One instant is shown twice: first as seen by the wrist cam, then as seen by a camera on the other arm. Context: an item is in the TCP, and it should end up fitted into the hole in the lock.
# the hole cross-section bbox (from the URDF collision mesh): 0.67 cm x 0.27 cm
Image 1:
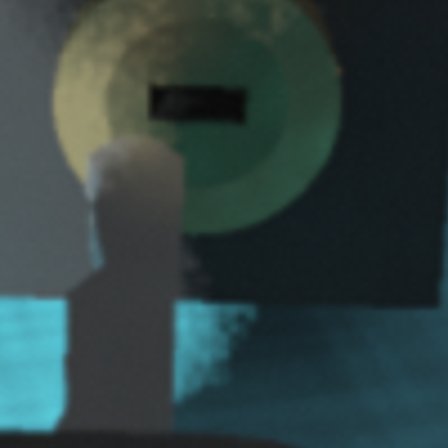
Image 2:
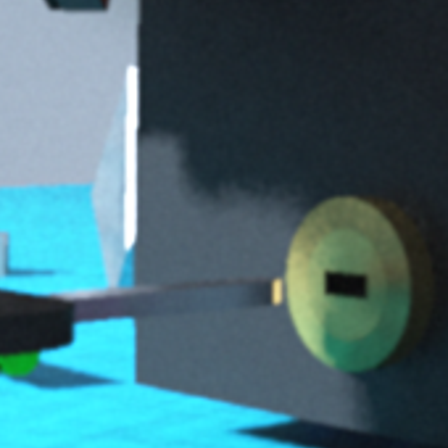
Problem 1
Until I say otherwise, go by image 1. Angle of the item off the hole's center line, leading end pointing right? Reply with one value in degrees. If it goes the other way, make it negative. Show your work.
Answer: Leading end at (134, 153)
20 mm back along its center line: (116, 323)
If it were straight, that would be at (116, 323)
The difference has a component of 0.0 px left
At about 19.12 px/mm, that's 0.0 / 19.12 = 0.0 mm
Its rear end leans asin(0.0 / 20) = 0° that way
Answer: 0

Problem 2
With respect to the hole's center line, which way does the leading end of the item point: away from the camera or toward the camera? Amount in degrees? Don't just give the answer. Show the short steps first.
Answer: Leading end at (134, 153)
20 mm back along its center line: (116, 323)
If it were straight, that would be at (116, 323)
The difference has a component of 0.0 px away from the camera
At about 17.13 px/mm, that's 0.0 / 17.13 = 0.0 mm
Its rear end leans asin(0.0 / 20) = 0° that way
Answer: 0°

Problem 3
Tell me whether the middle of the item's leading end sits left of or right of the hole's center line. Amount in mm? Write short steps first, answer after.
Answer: Leading end at (134, 153), hole at (197, 103)
Gap along the axis ≈ 7.1 mm
Pushed straight in, it lands at (139, 106)
Its miss has a component of 58.0 px left
Scale that way ≈ 14.95 px/mm
Offset = 58.0 / 14.95 = 3.9 mm
Answer: 3.9 mm left
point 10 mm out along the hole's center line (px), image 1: (195, 171)
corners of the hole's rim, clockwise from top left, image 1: (148, 83), (248, 86), (246, 124), (147, 121)
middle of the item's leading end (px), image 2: (274, 289)
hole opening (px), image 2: (345, 284)
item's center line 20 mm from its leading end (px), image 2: (127, 301)
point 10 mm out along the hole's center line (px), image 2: (279, 290)
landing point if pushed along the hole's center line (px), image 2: (321, 284)

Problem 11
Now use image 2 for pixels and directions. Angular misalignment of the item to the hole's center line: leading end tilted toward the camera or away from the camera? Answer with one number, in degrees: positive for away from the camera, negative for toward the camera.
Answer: 0
